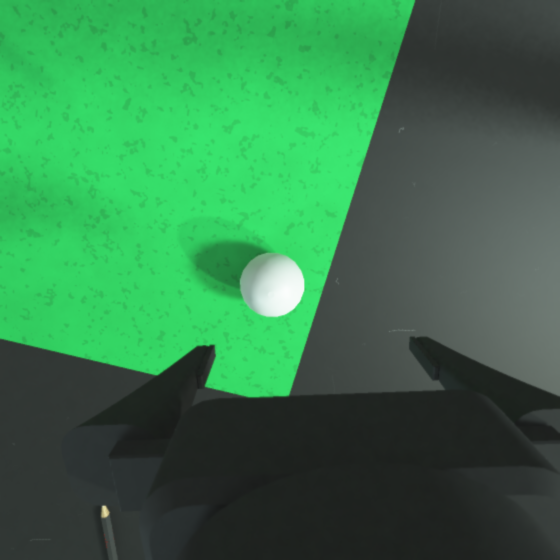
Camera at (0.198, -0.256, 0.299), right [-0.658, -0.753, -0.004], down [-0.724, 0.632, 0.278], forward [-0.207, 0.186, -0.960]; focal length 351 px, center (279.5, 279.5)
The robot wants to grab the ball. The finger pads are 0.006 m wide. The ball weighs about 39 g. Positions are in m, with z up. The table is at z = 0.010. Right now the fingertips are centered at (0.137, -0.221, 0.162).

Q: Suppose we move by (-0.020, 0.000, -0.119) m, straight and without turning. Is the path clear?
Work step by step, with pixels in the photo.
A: Path of the gripper's tip: (311, 346) to (315, 292)
Height above the table: 0.152 m to 0.033 m
After 0.106 m, a finger hits the ball at (257, 295).
Answer: No.
